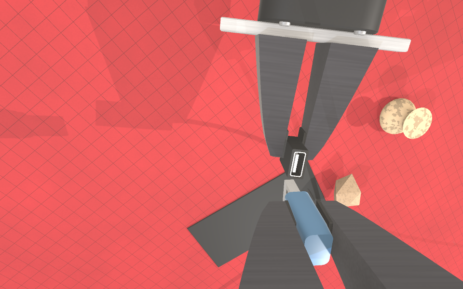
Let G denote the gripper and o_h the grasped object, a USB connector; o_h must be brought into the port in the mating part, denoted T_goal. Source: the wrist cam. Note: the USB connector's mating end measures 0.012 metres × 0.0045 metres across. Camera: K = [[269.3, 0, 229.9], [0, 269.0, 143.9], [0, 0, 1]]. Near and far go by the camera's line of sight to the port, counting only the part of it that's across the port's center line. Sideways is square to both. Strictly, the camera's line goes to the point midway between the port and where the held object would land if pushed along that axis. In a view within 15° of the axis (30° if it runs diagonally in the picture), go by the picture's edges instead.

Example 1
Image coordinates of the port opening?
[297, 164]

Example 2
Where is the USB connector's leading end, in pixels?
[288, 190]

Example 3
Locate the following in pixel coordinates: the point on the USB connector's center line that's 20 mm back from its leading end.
[301, 217]

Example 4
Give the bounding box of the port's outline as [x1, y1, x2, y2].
[290, 152, 305, 176]

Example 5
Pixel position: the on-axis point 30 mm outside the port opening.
[315, 193]

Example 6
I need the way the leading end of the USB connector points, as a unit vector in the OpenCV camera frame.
[-0.08, -0.40, 0.91]

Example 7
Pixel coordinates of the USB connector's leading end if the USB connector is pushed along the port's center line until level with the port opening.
[284, 180]

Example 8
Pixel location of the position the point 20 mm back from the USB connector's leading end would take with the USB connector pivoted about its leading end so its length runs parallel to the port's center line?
[297, 213]

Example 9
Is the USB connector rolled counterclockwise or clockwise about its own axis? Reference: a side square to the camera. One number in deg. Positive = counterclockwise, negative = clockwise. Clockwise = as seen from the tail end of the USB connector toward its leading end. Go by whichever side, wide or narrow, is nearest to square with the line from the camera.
-26

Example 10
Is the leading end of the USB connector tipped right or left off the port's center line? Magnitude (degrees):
2 degrees left

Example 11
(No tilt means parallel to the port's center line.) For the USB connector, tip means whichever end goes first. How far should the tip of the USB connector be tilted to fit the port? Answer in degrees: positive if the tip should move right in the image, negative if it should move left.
+2°

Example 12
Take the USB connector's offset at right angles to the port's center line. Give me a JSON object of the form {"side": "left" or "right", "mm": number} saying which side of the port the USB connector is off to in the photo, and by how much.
{"side": "left", "mm": 9.8}

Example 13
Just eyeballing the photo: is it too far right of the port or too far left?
It's too far left.

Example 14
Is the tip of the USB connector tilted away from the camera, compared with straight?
No

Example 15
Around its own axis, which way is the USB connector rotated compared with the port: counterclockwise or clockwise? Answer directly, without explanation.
counterclockwise

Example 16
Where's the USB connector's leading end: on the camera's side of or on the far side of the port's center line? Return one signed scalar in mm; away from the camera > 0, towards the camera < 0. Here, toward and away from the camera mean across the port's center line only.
5.2
